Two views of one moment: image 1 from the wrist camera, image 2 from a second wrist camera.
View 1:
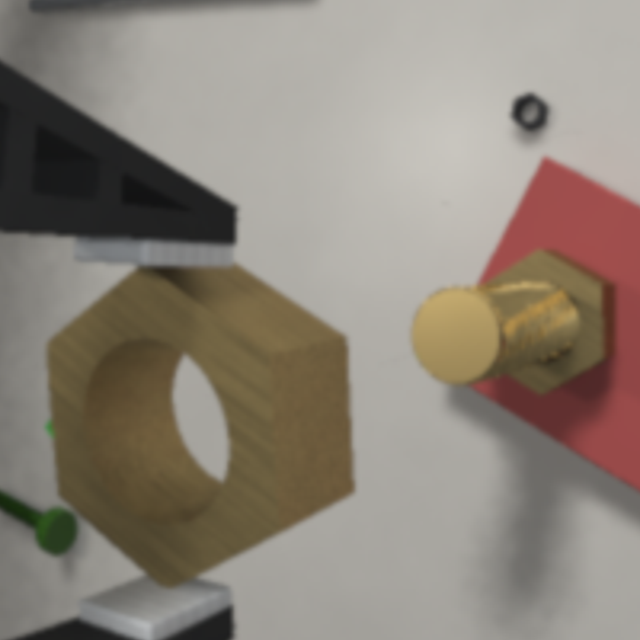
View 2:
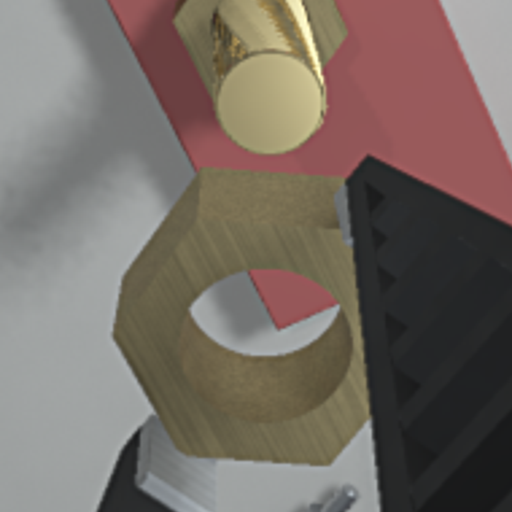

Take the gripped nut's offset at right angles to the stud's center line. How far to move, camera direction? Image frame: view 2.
3.4 mm toward the camera.
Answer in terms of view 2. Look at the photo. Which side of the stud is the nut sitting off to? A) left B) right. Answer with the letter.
A
